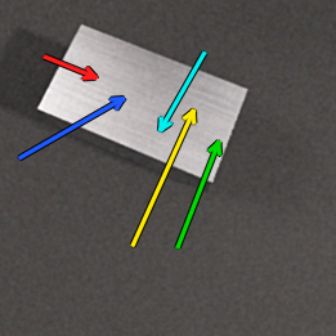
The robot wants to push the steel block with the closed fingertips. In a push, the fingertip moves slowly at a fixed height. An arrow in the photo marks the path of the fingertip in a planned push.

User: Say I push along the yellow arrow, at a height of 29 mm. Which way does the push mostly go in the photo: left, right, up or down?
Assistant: up

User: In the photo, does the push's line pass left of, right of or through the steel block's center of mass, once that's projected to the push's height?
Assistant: Right of it

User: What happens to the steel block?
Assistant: It slides, and turns counterclockwise by about 40° (seen from above).
